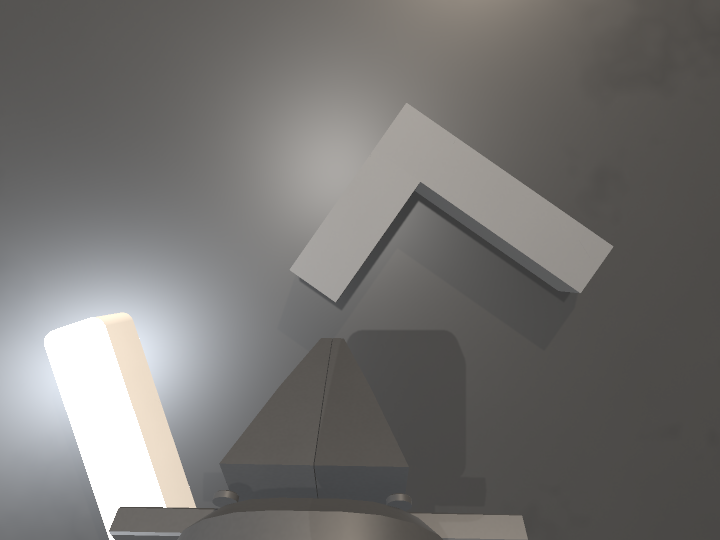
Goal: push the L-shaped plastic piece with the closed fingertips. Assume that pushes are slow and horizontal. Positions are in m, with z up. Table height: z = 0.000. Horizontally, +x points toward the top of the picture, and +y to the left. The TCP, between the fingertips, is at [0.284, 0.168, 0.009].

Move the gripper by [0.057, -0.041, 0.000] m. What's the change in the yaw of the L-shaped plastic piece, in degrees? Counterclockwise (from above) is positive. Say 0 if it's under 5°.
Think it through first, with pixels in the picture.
The push goes from [333, 354] to [462, 174].
In the picture, it goes mostly up.
The center of mass is at [437, 211].
The push's line passes through the center of mass.
Pushing up, through the center of mass, slides it with almost no turn.
Answer: 0

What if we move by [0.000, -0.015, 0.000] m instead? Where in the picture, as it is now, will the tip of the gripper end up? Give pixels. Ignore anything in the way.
[381, 354]

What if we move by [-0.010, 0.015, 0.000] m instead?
[285, 385]

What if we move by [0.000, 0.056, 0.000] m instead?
[157, 353]

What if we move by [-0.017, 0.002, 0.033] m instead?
[317, 448]
